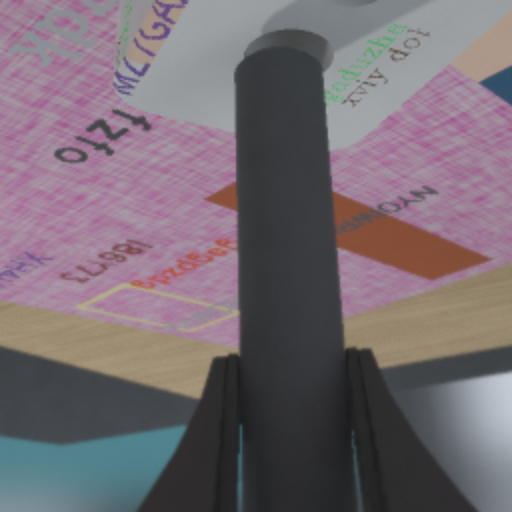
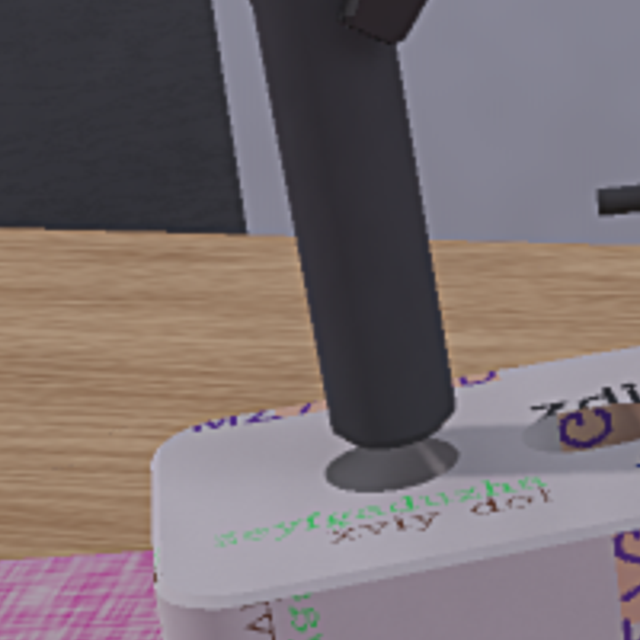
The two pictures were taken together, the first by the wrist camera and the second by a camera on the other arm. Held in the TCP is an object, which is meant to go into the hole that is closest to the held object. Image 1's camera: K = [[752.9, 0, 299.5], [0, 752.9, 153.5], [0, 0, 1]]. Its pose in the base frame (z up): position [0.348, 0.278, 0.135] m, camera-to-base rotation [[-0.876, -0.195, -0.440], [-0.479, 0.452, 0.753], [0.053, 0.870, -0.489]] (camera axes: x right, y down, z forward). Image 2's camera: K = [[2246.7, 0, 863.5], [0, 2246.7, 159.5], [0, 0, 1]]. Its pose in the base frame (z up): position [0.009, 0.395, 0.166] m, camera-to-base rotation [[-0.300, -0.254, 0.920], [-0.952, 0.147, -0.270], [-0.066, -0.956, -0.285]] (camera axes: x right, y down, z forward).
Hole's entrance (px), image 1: [288, 57]
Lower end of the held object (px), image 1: [278, 65]
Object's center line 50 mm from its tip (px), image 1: [291, 331]
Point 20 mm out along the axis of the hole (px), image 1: [293, 147]
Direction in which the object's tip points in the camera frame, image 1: [-0.05, -0.89, 0.45]
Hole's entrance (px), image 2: [392, 464]
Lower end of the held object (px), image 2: [396, 428]
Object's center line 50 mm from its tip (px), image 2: [332, 67]
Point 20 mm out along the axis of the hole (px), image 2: [372, 321]
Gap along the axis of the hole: 4 mm
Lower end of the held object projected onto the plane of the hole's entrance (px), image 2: [399, 453]
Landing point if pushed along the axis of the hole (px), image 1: [277, 49]
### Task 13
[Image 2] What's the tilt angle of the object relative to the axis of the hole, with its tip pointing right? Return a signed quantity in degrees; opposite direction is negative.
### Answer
2
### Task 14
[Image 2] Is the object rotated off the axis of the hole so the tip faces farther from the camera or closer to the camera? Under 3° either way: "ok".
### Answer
ok
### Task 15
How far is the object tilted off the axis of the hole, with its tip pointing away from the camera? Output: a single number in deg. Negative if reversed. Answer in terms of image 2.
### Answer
1
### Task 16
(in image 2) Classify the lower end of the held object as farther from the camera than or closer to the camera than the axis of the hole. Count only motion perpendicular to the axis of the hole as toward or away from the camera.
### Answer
Farther
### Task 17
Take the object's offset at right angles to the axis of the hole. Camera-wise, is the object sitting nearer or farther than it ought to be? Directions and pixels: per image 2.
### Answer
farther
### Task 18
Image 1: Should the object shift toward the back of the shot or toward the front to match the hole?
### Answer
Toward the back
